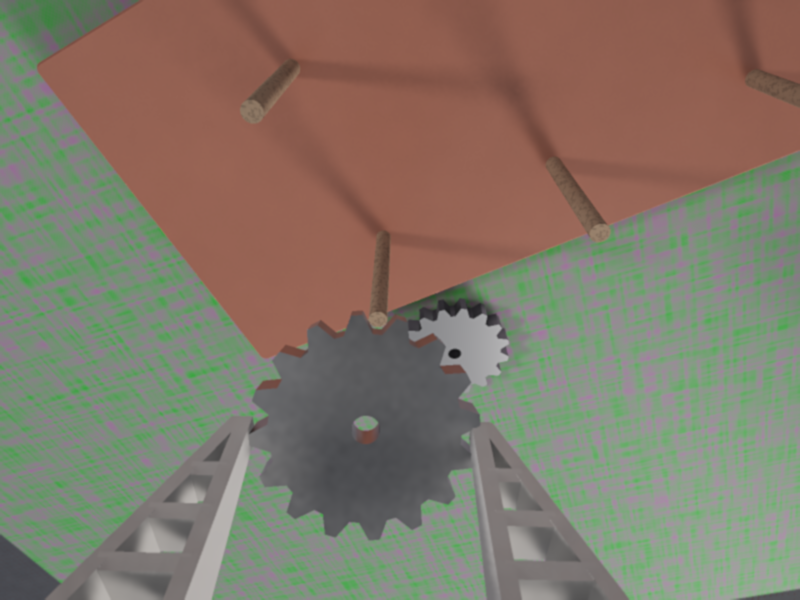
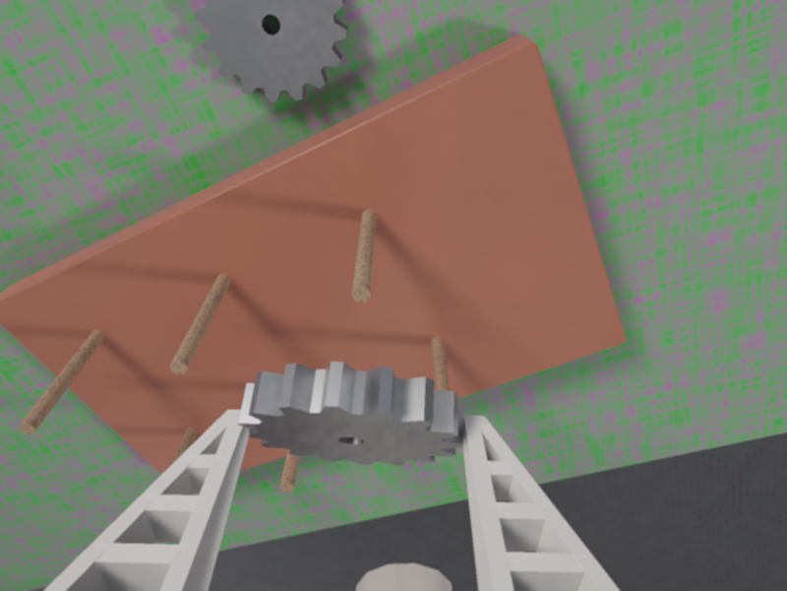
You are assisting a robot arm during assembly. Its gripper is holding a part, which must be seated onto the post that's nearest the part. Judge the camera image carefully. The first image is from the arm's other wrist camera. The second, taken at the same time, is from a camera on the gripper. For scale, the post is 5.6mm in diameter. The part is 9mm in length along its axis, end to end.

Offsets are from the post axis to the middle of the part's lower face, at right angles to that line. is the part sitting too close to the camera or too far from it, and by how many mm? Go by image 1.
too close to the camera, 2.2 mm

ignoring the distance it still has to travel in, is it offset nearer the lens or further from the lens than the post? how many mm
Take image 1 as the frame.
nearer the lens, 2.2 mm

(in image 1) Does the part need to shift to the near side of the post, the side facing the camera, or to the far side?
far

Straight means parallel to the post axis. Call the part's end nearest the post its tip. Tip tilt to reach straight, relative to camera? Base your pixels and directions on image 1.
28° toward the camera.

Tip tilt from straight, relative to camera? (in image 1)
28° away from the camera.

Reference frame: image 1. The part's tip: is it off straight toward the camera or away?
Away, by 28°.

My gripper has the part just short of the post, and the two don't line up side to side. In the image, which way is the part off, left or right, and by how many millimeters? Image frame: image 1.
Left, 1.2 mm

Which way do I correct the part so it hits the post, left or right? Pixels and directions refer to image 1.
right
